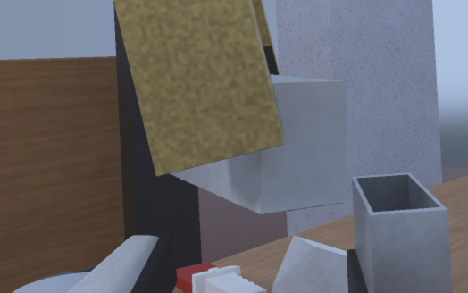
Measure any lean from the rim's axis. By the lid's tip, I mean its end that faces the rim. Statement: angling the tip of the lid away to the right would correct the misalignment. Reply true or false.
true

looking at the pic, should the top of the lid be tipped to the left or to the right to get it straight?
left

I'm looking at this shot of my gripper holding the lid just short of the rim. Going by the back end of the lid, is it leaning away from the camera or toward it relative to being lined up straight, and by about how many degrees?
Toward the camera, 2°

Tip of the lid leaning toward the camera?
No

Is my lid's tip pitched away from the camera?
Yes.

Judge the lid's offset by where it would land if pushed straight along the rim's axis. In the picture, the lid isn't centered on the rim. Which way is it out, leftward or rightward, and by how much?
Leftward, 33.9 mm
